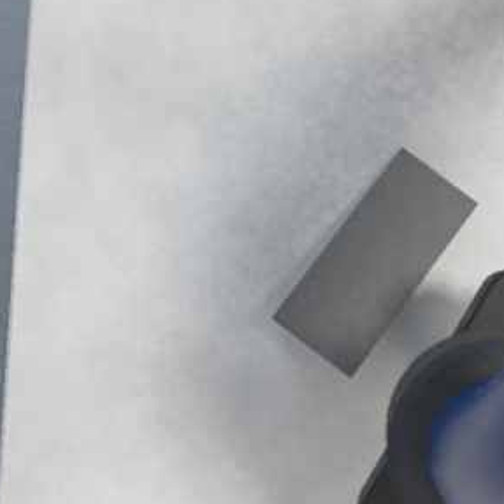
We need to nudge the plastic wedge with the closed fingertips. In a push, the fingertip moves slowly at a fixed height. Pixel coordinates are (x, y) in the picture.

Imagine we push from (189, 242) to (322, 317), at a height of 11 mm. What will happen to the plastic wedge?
It slides, and turns counterclockwise by about 20° (seen from above).
